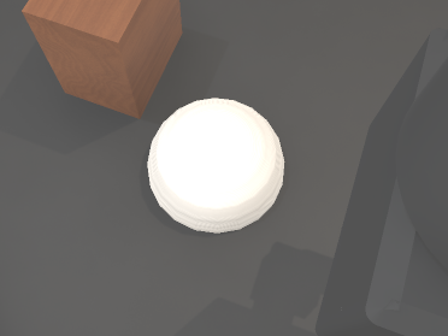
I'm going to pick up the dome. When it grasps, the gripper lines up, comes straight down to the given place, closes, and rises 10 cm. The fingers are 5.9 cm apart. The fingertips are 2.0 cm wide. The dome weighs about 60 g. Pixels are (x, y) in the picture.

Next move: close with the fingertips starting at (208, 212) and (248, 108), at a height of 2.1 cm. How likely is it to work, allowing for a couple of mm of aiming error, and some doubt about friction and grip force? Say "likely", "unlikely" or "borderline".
unlikely
